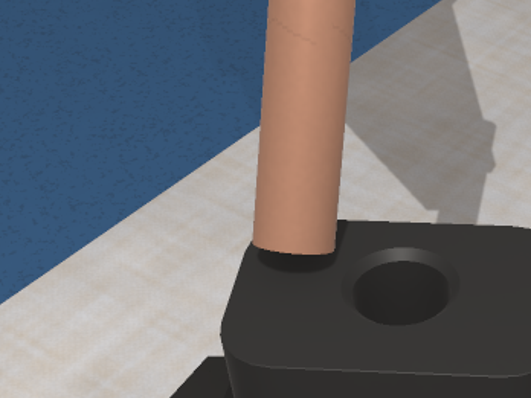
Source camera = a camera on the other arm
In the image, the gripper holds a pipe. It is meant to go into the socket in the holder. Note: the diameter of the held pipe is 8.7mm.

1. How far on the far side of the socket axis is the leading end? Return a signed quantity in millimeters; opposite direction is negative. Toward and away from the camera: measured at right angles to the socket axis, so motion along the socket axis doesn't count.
+5
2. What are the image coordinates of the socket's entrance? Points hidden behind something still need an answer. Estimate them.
[400, 285]
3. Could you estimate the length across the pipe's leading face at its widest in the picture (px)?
82 px
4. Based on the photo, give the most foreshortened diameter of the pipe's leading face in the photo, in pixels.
14 px
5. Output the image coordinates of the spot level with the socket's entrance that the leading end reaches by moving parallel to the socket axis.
[296, 262]
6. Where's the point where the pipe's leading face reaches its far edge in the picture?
[290, 239]
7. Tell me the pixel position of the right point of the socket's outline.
[450, 279]
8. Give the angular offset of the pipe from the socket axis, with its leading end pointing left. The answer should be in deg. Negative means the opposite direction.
+11
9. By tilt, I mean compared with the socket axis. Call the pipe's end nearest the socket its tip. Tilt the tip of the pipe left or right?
Right
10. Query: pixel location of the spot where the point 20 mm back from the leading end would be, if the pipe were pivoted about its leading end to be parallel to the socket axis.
[268, 82]
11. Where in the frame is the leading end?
[293, 246]
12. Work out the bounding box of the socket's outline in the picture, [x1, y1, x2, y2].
[350, 253, 450, 318]
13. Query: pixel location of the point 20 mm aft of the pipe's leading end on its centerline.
[308, 55]
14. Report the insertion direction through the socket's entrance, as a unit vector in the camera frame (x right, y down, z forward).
[0.00, 0.72, 0.69]
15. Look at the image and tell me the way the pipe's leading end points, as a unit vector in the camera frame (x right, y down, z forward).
[-0.12, 0.96, 0.24]
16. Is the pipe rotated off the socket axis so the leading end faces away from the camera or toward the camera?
Toward
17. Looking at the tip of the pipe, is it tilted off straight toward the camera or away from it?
Toward
